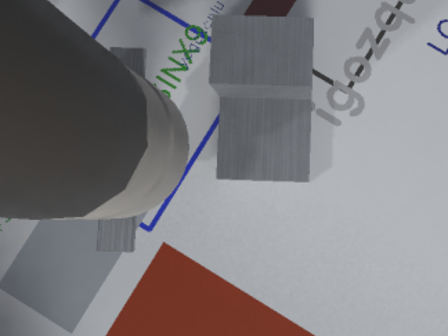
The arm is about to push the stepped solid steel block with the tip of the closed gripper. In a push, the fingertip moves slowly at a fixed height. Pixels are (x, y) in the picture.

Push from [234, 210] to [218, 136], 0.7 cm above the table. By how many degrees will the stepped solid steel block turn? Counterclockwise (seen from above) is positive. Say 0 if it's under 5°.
-18
